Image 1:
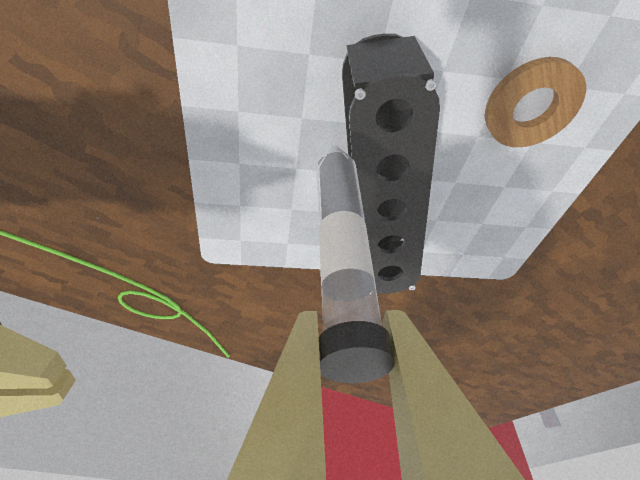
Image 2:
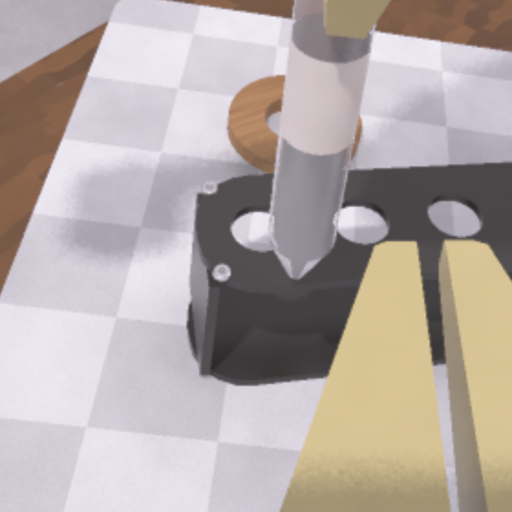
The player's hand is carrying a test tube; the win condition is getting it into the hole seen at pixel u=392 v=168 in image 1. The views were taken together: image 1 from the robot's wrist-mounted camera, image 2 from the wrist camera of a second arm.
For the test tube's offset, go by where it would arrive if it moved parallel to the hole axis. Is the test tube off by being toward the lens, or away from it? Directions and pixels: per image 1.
Toward the lens, 30.9 mm.
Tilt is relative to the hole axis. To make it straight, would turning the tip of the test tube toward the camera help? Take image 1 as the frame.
Yes
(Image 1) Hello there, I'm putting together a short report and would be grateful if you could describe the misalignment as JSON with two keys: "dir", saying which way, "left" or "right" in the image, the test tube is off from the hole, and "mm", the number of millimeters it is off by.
{"dir": "left", "mm": 25.9}
